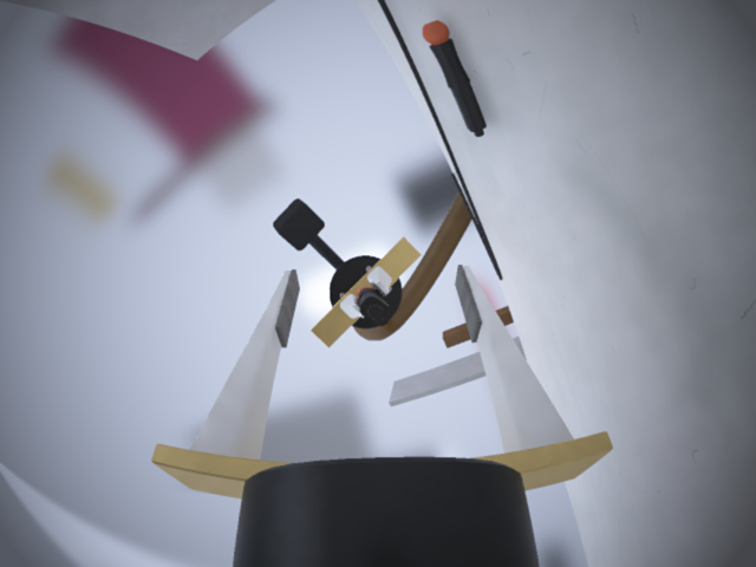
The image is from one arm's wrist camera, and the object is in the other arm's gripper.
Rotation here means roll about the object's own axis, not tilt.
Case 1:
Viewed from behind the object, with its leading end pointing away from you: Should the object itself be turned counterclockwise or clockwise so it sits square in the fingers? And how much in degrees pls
10 degrees counterclockwise
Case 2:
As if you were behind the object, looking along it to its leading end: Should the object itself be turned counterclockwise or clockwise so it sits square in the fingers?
counterclockwise
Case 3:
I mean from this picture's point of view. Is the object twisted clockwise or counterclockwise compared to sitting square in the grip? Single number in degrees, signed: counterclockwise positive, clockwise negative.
10
